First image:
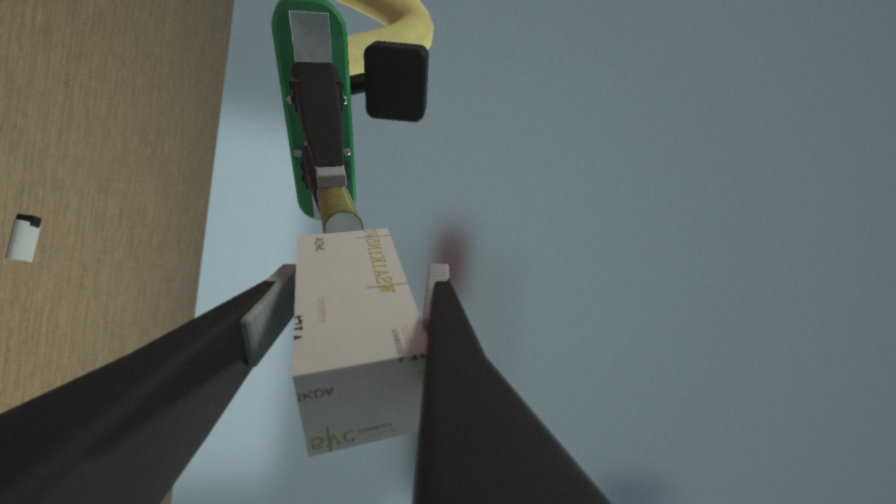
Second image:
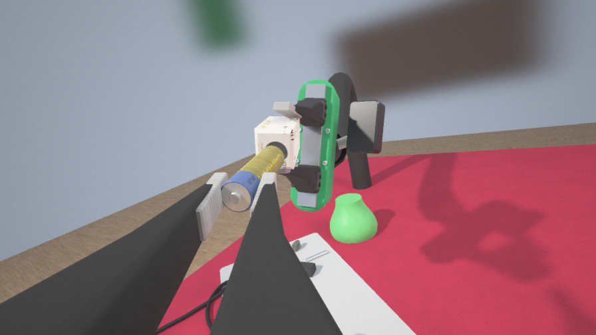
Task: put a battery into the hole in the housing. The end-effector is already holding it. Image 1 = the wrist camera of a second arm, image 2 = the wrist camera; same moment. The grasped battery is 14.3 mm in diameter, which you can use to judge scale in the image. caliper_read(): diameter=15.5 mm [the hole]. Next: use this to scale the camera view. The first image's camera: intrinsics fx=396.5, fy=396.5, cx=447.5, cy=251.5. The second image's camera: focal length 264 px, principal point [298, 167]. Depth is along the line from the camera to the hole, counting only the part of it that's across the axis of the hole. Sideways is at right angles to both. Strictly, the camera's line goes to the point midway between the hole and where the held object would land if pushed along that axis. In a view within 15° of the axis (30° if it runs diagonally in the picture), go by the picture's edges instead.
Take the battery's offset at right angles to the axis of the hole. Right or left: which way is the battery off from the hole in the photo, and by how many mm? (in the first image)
Right, 2.9 mm

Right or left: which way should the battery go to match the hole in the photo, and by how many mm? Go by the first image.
Left, 2.9 mm
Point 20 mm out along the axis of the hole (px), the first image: [335, 231]
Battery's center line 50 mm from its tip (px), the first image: [332, 194]

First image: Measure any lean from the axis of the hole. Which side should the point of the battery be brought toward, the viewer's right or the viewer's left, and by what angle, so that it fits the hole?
The viewer's left, 2.4°

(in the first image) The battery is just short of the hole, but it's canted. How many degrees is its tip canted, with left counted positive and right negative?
-2.4°
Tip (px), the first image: [343, 229]
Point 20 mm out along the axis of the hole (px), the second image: [270, 162]
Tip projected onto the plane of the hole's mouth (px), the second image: [277, 148]
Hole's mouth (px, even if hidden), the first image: [339, 260]
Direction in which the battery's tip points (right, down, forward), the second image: [0.21, -0.36, 0.91]
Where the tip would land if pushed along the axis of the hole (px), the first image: [348, 255]

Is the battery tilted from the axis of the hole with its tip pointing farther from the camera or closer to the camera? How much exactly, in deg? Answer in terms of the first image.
Closer, 7.6 degrees
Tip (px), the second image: [272, 157]
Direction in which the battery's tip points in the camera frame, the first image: [0.33, 0.38, -0.86]
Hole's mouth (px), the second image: [275, 153]
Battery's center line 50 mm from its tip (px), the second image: [235, 197]

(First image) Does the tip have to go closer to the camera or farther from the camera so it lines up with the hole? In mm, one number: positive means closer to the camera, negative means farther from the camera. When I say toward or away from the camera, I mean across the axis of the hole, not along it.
-1.1

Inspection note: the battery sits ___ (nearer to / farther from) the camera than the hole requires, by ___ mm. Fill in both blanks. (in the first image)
Nearer to, 1.1 mm
